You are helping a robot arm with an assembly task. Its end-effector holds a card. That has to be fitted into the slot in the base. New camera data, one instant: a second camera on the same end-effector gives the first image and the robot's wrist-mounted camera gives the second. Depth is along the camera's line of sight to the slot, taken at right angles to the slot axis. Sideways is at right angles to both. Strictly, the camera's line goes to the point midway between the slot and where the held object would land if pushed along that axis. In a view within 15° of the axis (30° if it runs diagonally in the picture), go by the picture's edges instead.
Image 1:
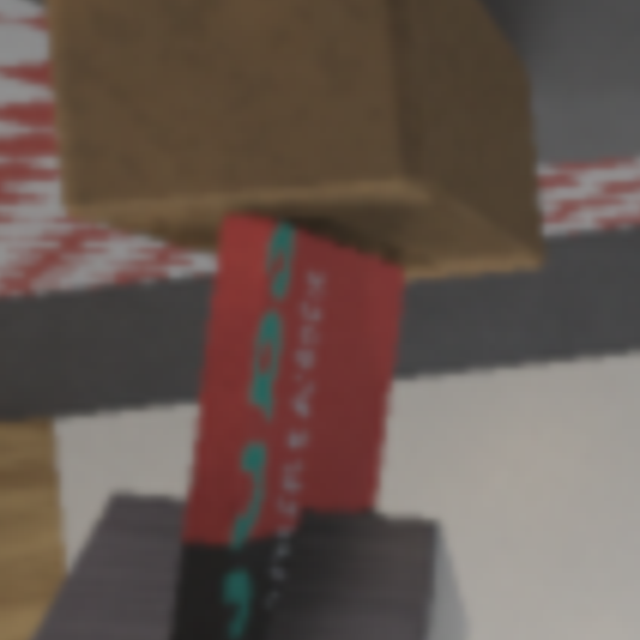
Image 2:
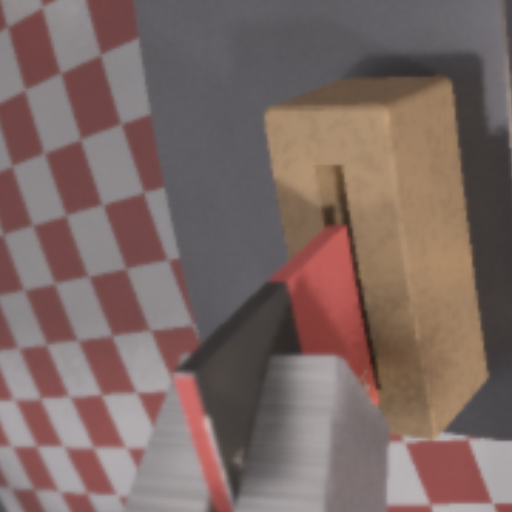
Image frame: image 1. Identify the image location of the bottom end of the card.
[329, 243]
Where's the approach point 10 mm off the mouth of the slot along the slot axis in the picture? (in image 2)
[293, 322]
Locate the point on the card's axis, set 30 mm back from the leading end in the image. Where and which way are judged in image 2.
[234, 494]
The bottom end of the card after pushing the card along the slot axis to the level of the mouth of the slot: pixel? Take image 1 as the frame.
[328, 236]
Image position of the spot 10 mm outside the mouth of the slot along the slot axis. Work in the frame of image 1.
[376, 422]
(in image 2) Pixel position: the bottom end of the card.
[356, 331]
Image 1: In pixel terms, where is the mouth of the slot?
[360, 248]
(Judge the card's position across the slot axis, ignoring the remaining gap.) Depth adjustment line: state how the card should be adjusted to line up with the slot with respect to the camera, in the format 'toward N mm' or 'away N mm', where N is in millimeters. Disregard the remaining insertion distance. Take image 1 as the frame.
away 5 mm
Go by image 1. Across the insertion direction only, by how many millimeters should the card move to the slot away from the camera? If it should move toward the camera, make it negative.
+5 mm
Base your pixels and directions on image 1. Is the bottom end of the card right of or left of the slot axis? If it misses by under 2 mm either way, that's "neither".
neither
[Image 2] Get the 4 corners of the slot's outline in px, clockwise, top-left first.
[314, 164], [342, 165], [381, 389], [355, 386]
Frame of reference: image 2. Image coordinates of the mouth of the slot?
[347, 281]
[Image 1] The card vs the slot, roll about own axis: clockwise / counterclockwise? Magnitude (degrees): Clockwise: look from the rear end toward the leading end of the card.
0 deg
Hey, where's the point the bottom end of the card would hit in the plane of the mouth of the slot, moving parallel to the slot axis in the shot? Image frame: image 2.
[357, 329]
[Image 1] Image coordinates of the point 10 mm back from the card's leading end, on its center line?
[306, 431]
